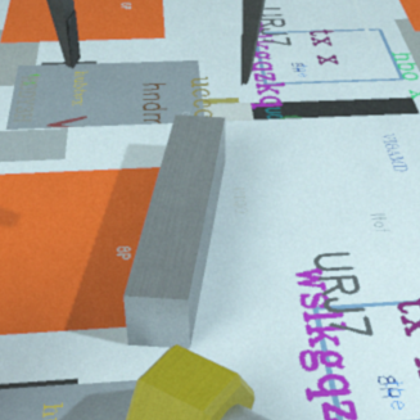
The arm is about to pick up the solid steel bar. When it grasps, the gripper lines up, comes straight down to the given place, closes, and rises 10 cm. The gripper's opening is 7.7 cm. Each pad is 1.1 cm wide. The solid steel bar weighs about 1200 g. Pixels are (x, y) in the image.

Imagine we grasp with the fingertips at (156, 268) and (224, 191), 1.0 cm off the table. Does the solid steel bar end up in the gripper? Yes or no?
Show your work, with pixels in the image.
Way in: a finger hits the solid steel bar at (163, 239).
Answer: No
